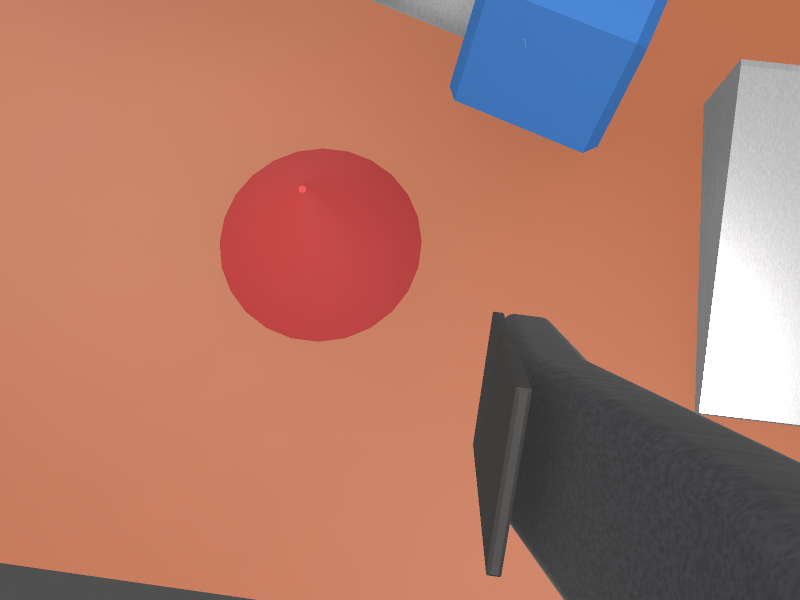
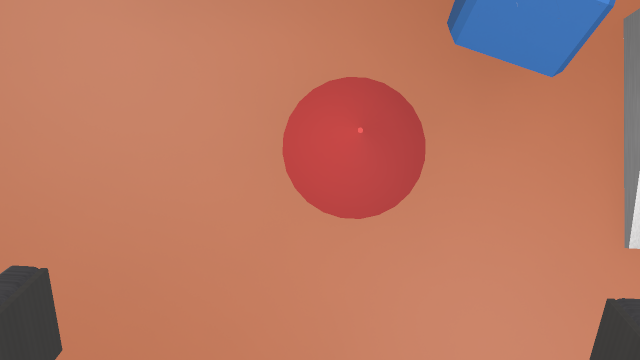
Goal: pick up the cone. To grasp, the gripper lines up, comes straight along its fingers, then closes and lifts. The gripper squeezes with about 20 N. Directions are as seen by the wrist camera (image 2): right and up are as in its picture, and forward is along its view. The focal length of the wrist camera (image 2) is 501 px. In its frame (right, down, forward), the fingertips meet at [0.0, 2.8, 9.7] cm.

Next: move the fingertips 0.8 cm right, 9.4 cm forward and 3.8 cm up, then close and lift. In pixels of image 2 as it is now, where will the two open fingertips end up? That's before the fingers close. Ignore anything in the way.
[205, 148] and [478, 161]

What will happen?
It slips out of the fingers as they lift.
